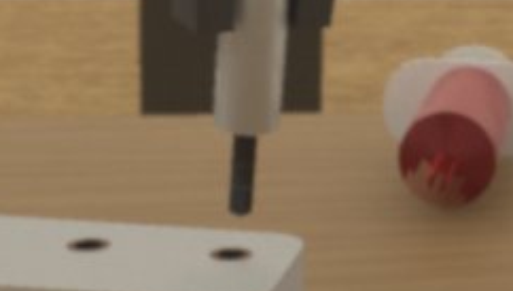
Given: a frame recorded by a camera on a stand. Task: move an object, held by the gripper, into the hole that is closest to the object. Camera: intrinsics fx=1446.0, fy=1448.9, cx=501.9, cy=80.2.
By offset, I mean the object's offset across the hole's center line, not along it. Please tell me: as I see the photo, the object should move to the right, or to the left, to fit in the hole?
To the left
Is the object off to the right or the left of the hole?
It's off to the right.
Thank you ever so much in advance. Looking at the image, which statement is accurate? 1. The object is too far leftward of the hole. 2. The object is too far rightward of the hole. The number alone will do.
2
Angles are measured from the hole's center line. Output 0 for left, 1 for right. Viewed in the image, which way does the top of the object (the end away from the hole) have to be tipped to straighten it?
0
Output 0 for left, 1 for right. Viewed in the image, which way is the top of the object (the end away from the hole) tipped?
1
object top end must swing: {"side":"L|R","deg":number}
{"side":"L","deg":3}
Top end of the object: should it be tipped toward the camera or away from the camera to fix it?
away
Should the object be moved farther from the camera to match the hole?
No
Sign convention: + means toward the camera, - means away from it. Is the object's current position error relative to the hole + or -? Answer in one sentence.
The error is -.
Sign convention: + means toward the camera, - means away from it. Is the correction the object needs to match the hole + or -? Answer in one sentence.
The correction is +.
